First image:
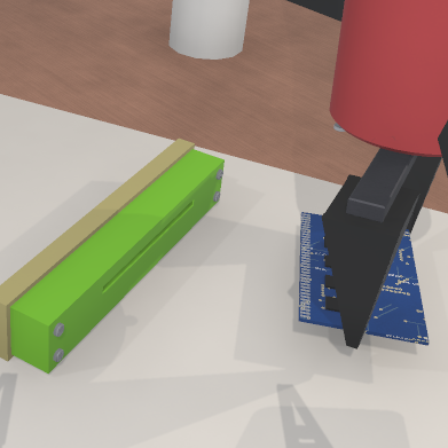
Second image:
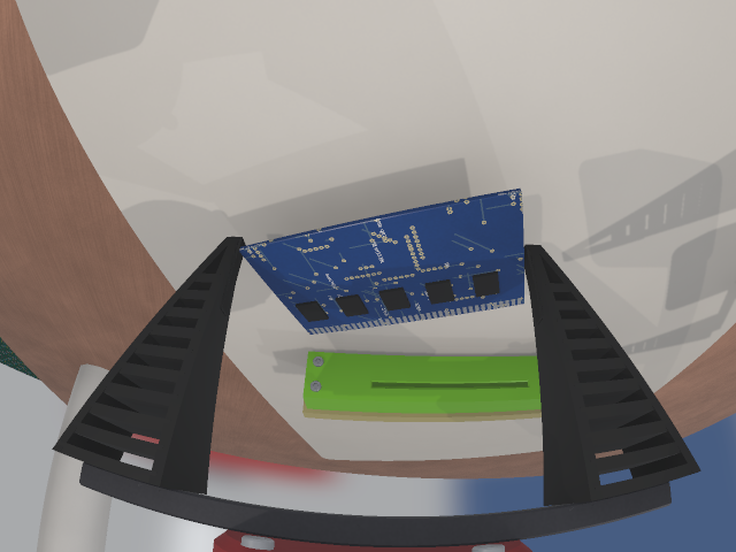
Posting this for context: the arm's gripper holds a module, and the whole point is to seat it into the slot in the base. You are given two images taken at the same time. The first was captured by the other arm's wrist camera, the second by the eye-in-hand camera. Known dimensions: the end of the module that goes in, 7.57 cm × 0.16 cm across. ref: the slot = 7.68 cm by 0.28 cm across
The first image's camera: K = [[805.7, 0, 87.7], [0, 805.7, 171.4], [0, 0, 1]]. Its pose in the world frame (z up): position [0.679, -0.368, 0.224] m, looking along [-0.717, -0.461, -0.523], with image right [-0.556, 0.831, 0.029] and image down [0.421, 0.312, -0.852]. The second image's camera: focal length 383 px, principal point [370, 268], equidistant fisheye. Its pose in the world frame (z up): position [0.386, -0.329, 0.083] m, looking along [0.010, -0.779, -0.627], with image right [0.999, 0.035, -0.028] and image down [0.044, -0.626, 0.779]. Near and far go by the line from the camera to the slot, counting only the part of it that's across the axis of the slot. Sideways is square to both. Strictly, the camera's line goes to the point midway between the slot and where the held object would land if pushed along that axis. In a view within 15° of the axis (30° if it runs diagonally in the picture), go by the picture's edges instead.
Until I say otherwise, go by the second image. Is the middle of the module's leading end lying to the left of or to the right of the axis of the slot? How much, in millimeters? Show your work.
Leading end at [412, 319], slot at [453, 385]
Gap along the axis ≈ 56.5 mm
Pushed straight in, it lands at [396, 382]
Its miss has a component of 53.9 px to the left
Scale that way ≈ 2.13 px/mm
Offset = 53.9 / 2.13 = 25.3 mm
=> 25.3 mm left
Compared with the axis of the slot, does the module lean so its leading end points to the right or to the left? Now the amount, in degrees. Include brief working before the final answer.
Leading end at [412, 319]
30 mm back along its center line: [387, 264]
If it were straight, that would be at [425, 263]
The difference has a component of 34.6 px to the left
At about 3.58 px/mm, that's 34.6 / 3.58 = 9.7 mm
Its tail end leans asin(9.7 / 30) = 19° that way, so its leading end points to the right
=> 19 degrees right
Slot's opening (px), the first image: [152, 242]
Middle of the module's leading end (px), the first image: [300, 261]
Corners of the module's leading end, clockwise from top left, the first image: [301, 213], [299, 315], [298, 318], [300, 216]
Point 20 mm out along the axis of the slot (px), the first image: [193, 259]
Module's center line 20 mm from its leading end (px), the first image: [348, 270]
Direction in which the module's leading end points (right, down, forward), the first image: [-0.97, -0.16, 0.18]
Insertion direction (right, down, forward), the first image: [-0.83, -0.31, 0.46]
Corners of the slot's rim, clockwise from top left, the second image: [373, 381], [526, 381], [527, 386], [373, 387]
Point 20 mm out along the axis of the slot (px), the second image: [464, 368]
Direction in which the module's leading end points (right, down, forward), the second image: [0.31, 0.61, 0.72]
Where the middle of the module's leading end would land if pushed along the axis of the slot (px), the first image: [181, 216]
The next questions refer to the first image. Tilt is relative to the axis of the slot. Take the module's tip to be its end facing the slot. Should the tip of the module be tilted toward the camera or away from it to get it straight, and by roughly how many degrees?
Away from the camera, 17°
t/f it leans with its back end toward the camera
false
